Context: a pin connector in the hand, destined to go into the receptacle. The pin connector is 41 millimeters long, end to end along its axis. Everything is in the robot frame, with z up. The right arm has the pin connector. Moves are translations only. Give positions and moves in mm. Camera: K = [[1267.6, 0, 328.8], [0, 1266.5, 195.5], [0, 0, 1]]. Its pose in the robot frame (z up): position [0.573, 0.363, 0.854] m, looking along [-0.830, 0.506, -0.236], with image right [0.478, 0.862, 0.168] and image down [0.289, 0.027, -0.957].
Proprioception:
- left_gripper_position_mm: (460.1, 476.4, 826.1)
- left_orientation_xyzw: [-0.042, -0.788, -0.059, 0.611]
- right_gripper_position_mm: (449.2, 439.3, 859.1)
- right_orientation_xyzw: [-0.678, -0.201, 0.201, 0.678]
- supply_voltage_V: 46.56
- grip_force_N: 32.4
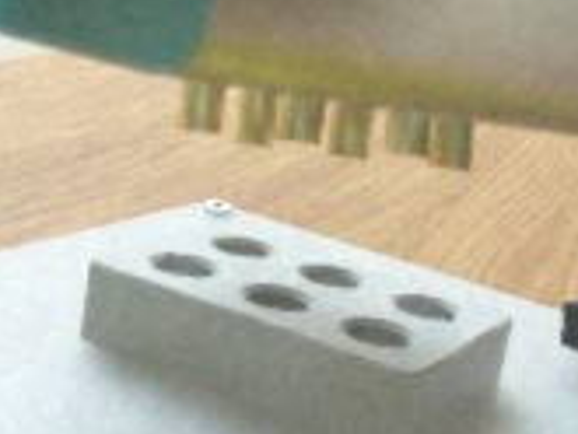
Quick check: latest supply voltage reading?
46.56 V

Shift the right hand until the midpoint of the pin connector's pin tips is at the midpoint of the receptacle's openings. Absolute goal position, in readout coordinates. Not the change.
(449.3, 440.0, 843.9)
